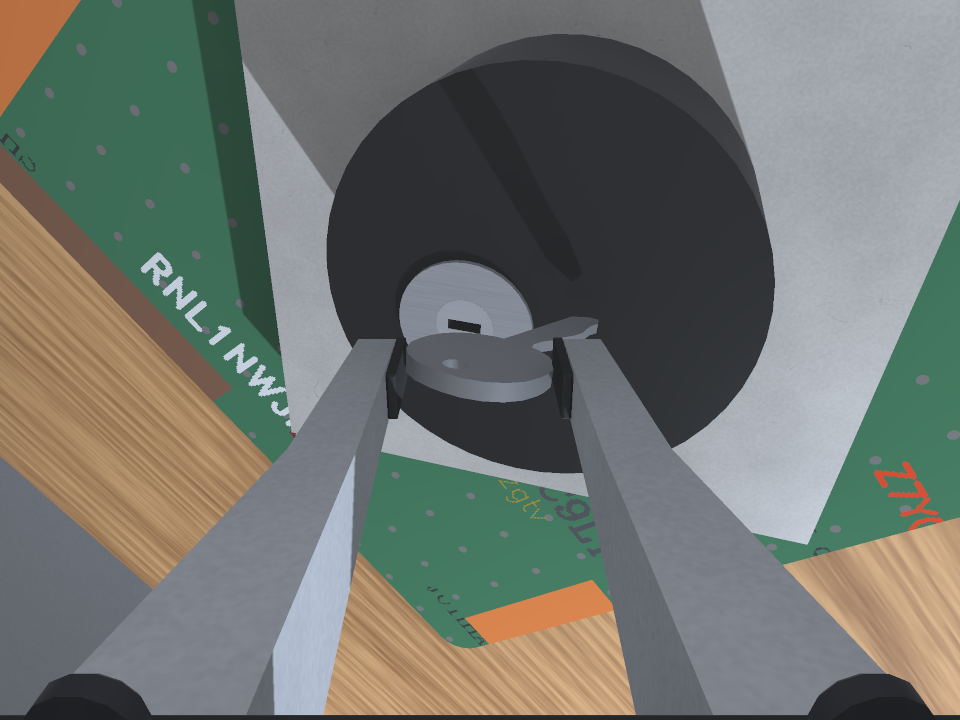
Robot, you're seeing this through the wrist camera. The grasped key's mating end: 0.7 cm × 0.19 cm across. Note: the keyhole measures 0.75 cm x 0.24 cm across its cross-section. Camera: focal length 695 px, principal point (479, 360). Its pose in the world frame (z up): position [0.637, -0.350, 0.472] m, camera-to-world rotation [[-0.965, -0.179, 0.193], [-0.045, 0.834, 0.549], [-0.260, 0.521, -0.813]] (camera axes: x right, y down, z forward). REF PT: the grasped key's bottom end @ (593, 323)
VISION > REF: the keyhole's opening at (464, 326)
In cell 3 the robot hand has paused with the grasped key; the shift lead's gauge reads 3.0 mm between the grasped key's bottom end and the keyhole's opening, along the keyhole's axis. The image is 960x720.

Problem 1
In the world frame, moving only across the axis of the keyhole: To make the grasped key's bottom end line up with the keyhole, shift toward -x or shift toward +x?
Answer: +x
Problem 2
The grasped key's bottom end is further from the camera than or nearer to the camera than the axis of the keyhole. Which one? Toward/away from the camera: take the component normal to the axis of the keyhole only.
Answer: Nearer
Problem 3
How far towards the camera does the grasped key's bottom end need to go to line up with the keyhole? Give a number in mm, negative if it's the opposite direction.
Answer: -15.0
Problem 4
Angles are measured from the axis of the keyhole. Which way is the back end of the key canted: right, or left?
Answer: It's canted left.
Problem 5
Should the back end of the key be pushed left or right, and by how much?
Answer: Right, 24°
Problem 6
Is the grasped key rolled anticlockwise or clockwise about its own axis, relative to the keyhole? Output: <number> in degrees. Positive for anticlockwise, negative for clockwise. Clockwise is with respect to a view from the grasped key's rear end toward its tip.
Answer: +2
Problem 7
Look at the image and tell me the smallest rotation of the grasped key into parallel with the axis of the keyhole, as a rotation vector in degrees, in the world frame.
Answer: [-15, -21, 0]
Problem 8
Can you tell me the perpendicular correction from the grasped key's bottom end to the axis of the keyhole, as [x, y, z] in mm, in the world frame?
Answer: [27.9, 7.9, 0.0]
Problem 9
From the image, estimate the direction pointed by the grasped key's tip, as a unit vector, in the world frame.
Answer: [-0.35, 0.25, -0.90]
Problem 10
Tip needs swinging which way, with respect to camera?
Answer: Toward the camera.
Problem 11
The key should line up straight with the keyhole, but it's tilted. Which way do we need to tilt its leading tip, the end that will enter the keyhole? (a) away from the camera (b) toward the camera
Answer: b
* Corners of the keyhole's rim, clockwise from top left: (448, 318), (481, 324), (480, 333), (448, 328)
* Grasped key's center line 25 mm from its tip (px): (531, 345)
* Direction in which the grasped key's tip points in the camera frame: [0.56, -0.20, 0.80]
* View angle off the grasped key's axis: 27 degrees
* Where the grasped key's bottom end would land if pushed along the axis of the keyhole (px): (594, 316)
